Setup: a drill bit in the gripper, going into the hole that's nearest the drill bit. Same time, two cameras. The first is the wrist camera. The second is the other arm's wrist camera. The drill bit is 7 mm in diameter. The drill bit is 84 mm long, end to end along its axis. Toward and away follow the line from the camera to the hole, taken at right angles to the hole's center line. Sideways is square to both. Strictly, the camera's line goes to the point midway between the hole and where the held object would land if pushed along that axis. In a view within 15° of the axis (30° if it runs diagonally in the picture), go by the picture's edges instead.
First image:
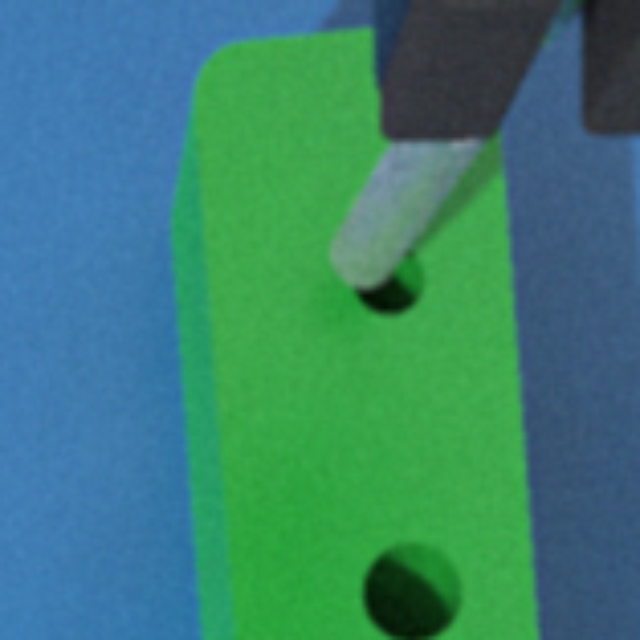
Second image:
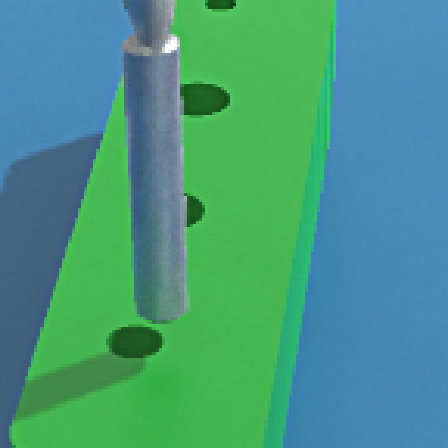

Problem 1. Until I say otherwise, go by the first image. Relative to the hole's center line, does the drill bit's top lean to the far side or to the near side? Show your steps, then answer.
If it were straight, the drill bit would be seen about 25° from end-on
It's seen about 22° from end-on
Its top leans 25 - 22 = 3° to the near side, so its lower end points to the far side
Final answer: Near side
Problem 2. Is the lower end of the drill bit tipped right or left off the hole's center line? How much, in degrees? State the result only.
4° left
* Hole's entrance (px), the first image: (389, 279)
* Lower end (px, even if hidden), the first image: (362, 254)
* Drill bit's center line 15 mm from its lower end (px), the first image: (398, 200)
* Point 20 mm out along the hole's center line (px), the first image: (429, 192)
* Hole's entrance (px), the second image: (134, 341)
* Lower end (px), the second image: (161, 312)
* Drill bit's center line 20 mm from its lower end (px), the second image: (155, 173)
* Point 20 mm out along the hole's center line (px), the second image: (132, 212)
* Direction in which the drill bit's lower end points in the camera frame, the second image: [0.07, 0.79, 0.61]
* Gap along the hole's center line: 5.4 mm
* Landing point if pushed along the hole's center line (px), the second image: (161, 346)
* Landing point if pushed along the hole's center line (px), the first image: (353, 276)
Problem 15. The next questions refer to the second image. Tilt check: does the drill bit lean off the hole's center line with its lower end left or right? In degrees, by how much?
2° right
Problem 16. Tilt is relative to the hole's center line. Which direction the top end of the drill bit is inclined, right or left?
It is inclined to the left.
